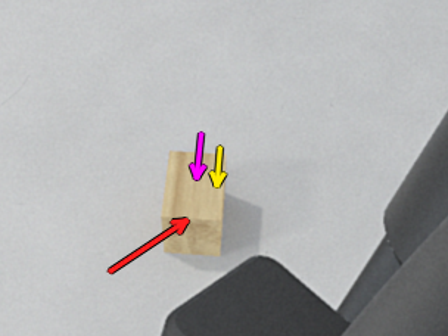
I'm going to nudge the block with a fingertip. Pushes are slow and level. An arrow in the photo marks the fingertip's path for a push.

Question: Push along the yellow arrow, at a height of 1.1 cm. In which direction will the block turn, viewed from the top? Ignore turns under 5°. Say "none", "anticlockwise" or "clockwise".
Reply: clockwise
